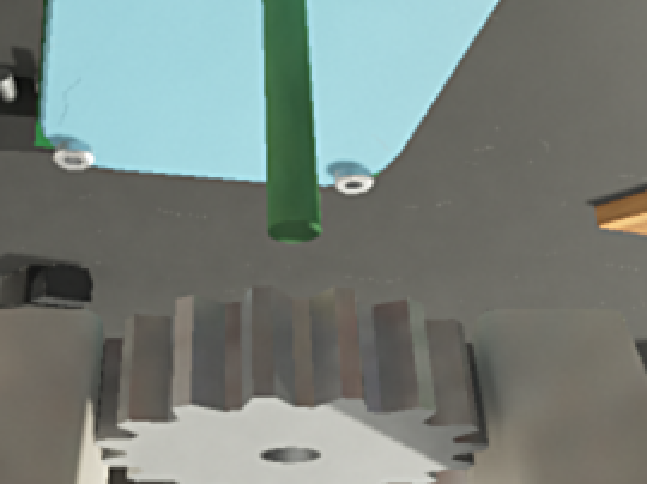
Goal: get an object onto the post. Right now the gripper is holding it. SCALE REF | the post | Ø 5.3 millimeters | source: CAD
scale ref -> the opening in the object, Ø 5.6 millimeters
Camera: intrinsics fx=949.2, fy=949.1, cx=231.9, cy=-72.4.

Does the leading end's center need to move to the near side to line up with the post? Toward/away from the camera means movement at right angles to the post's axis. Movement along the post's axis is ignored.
Yes
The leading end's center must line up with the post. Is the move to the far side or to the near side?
Near side
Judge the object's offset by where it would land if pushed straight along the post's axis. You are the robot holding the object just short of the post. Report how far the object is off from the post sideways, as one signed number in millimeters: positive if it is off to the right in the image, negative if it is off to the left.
-1.3 mm
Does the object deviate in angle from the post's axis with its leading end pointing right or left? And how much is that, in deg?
0°
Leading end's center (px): (286, 356)
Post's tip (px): (294, 231)
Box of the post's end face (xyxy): [267, 220, 321, 242]
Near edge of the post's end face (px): (294, 220)
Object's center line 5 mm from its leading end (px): (288, 413)
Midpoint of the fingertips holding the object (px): (286, 373)
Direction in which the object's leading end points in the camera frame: [0.00, -0.74, 0.67]
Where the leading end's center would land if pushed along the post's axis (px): (283, 254)
